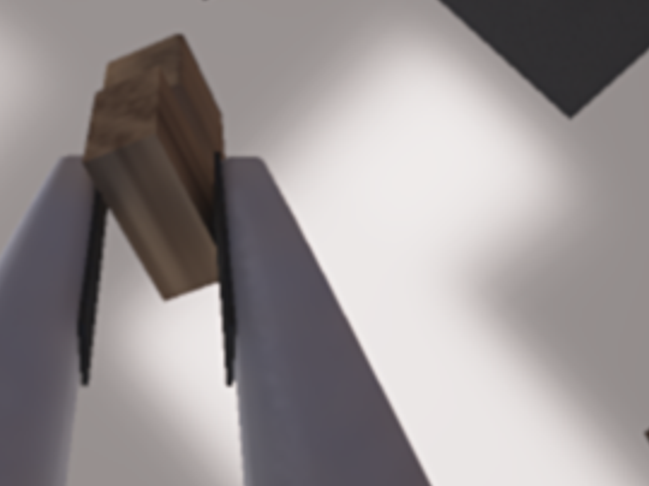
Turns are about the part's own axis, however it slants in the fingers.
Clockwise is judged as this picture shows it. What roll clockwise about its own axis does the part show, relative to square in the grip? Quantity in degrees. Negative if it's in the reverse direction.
-25
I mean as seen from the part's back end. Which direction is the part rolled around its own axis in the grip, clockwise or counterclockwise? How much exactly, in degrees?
counterclockwise, 25°
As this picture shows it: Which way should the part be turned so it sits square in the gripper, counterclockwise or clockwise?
clockwise
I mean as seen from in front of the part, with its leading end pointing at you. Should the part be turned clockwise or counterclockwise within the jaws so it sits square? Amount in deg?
counterclockwise, 25°
